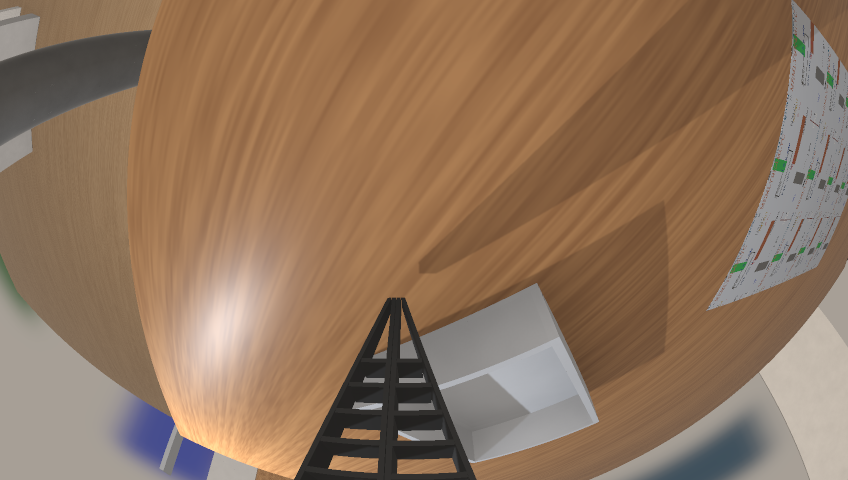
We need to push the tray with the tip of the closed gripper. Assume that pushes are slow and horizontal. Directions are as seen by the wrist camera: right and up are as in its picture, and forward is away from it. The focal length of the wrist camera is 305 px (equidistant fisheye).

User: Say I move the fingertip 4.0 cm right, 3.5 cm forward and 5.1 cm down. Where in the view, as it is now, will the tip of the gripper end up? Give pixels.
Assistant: (479, 380)

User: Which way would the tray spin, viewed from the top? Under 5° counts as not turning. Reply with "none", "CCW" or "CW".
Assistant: none

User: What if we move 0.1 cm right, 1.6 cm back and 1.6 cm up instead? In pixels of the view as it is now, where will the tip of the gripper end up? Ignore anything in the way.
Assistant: (395, 263)

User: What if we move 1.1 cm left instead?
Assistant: (369, 302)

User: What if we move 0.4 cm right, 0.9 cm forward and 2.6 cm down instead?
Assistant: (410, 356)
